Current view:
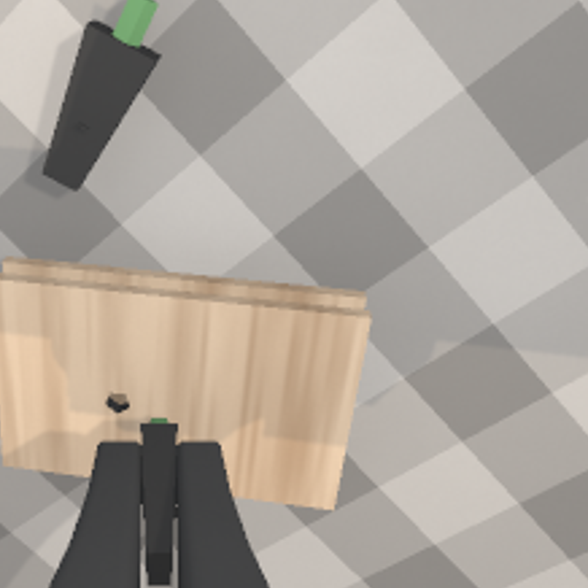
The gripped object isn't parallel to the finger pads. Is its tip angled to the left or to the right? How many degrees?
0 deg
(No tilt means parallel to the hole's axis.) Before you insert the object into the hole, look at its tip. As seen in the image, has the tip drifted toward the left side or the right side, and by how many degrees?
The left side, 8 degrees
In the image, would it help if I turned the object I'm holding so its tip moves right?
Yes
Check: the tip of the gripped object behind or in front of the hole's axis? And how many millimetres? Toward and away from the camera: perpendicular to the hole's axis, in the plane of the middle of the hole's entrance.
Behind, 1.5 mm
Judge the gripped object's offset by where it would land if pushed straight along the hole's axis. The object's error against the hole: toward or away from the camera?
Away
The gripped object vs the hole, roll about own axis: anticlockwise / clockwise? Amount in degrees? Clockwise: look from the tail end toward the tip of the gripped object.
Hard to tell from this view: somewhere between 10 deg clockwise and 23 deg anticlockwise. A closer look or another angle would help.
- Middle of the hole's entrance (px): (117, 402)
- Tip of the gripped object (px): (159, 425)
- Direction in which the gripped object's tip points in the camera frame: [0.00, -0.43, 0.90]
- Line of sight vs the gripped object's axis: 38 deg
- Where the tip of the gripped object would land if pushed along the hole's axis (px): (159, 422)
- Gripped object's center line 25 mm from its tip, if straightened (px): (131, 540)
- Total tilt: 9 deg
